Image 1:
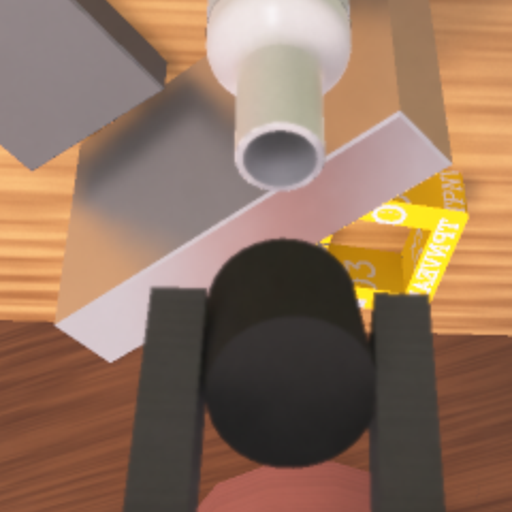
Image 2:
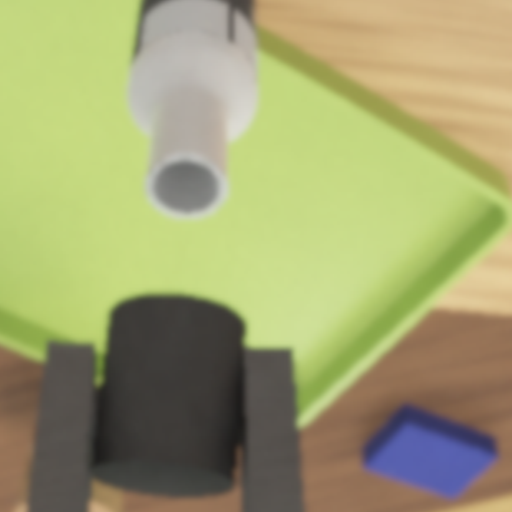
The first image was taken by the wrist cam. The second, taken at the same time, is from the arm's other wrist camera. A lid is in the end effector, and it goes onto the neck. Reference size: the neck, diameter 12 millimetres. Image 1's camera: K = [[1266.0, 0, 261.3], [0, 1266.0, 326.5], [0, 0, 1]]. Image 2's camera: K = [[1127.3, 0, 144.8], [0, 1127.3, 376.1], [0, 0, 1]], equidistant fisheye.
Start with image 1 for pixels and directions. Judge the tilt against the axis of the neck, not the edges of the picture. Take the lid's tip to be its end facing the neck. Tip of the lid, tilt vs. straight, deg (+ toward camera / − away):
-23.3°
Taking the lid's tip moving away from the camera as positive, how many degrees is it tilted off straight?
23.3°
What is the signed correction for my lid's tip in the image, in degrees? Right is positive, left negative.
2.6°
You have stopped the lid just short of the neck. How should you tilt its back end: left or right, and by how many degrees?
Left, 2.6°
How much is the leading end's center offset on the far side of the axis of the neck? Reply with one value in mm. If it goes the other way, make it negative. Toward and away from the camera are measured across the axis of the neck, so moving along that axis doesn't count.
-0.4
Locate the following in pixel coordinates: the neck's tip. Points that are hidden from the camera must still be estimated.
[280, 159]
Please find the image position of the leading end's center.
[282, 307]
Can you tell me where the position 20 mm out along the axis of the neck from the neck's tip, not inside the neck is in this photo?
[281, 269]
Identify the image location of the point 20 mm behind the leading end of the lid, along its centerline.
[291, 389]
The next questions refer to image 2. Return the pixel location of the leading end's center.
[177, 319]
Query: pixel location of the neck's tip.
[186, 187]
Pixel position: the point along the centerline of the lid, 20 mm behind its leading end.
[163, 471]
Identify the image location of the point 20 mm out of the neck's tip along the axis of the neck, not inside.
[180, 281]
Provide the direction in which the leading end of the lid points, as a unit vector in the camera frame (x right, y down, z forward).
[0.10, -0.94, 0.32]
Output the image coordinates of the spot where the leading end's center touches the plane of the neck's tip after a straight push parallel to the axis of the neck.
[186, 190]
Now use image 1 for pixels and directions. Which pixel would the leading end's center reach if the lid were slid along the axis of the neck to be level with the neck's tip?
[280, 156]
